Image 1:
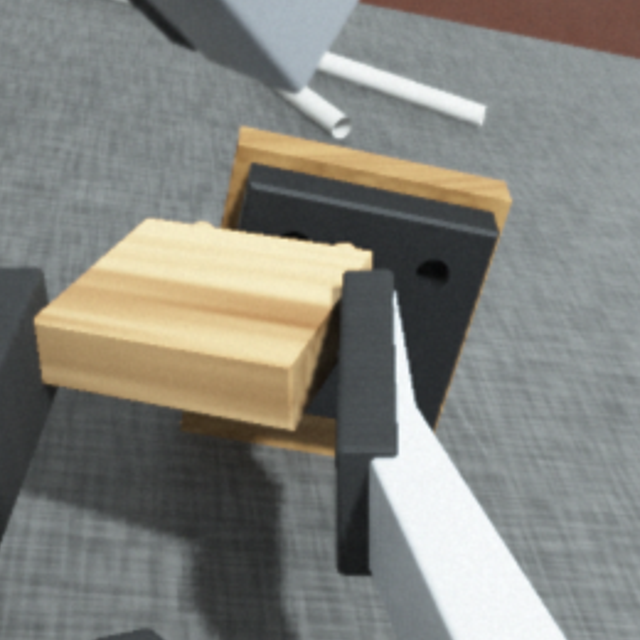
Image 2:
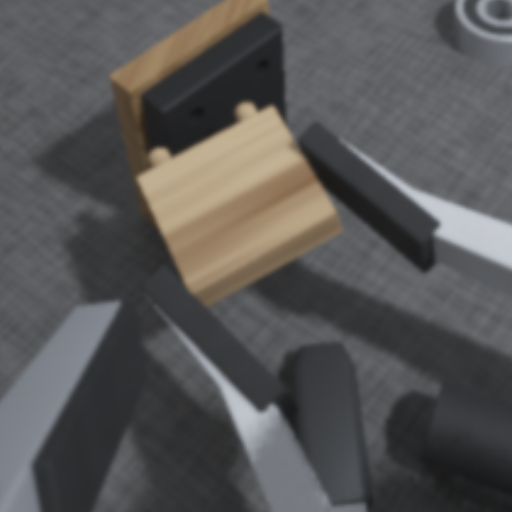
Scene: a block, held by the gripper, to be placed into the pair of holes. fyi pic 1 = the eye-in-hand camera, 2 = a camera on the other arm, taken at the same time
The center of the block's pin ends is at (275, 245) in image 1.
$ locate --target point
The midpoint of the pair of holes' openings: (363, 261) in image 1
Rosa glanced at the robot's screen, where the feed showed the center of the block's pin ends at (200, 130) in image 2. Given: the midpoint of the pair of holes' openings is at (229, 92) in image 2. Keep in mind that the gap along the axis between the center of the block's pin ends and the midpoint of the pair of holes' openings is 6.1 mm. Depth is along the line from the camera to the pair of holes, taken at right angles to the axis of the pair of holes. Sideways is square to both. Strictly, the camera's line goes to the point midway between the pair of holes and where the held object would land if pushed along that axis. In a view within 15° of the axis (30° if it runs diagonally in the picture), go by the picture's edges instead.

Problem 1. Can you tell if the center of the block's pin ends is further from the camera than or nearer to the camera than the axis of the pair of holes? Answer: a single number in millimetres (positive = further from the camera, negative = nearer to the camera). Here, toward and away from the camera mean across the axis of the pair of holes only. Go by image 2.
-9.3
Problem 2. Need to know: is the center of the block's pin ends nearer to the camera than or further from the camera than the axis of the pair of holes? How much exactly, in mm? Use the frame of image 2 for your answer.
nearer, 9.3 mm
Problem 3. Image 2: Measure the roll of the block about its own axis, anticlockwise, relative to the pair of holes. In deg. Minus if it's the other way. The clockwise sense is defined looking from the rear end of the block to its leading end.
13
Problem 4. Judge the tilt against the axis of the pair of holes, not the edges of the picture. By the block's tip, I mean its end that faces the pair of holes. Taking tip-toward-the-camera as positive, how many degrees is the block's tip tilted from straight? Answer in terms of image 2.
-7 degrees
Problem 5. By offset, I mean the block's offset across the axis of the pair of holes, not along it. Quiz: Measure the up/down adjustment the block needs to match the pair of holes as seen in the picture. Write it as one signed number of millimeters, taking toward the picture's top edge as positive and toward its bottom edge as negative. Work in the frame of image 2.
+11.2 mm
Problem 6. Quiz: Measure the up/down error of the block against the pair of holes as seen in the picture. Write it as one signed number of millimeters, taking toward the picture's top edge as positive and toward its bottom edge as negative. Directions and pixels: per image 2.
-11.2 mm
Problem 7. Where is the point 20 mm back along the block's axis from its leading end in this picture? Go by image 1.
(220, 307)
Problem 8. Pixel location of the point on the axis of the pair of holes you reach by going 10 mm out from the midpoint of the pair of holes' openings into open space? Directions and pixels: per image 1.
(367, 293)
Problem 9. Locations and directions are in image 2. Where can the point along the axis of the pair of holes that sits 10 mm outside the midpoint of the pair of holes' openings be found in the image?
(258, 113)
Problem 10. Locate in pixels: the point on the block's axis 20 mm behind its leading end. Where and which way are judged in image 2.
(235, 196)
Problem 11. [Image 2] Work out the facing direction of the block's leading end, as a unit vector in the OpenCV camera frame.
[-0.47, -0.68, 0.56]
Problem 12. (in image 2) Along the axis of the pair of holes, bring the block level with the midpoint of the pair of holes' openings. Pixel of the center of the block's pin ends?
(182, 116)
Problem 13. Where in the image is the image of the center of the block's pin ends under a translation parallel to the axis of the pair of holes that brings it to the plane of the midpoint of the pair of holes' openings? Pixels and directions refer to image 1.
(275, 226)
